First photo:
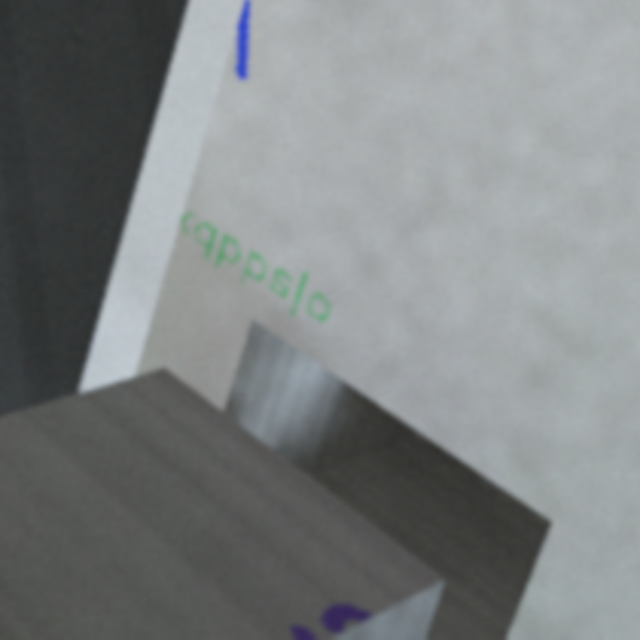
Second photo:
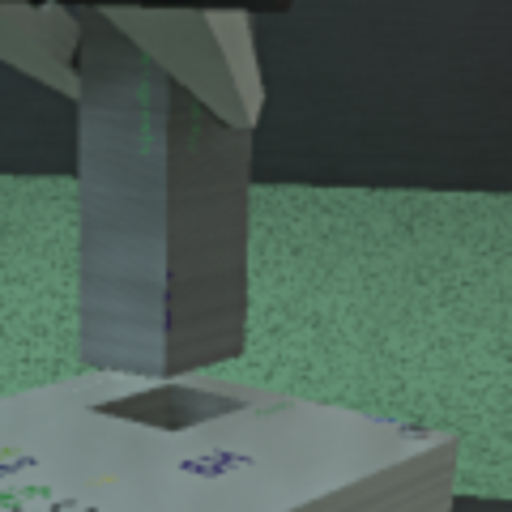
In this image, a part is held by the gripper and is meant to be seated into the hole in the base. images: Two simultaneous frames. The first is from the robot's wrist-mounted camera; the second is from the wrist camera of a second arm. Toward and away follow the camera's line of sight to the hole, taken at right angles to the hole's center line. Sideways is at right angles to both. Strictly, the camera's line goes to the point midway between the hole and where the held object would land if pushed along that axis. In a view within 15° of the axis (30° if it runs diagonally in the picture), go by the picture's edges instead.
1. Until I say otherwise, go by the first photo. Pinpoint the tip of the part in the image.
x=262, y=564

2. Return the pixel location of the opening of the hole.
x=350, y=517

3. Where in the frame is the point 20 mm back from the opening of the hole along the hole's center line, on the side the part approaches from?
x=173, y=584

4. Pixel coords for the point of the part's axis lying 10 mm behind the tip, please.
x=170, y=605

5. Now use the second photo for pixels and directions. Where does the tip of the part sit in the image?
x=163, y=360

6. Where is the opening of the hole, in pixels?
x=171, y=406

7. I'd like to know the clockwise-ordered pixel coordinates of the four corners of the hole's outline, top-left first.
x=84, y=408, x=170, y=382, x=256, y=404, x=173, y=432

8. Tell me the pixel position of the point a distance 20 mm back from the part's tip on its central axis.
x=164, y=244

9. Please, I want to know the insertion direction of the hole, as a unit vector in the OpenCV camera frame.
[-0.06, 0.95, 0.32]

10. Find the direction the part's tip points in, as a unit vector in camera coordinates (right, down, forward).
[-0.02, 0.96, 0.30]

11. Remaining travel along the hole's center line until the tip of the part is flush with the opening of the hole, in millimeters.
7.3 mm

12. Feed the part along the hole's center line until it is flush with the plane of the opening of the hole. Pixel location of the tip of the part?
x=161, y=401

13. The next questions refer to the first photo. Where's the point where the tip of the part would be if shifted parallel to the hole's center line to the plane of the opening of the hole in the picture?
x=322, y=541

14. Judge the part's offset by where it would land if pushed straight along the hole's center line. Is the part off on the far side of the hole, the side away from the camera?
Yes

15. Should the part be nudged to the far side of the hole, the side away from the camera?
No

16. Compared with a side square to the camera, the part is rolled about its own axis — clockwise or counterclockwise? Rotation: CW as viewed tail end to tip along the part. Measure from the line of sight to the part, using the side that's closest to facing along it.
counterclockwise

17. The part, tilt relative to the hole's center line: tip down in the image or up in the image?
up

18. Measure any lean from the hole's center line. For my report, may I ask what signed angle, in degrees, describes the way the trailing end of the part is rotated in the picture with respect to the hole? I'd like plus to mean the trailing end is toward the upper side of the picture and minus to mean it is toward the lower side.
-2°

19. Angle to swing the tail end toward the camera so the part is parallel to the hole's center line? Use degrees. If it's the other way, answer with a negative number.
+2
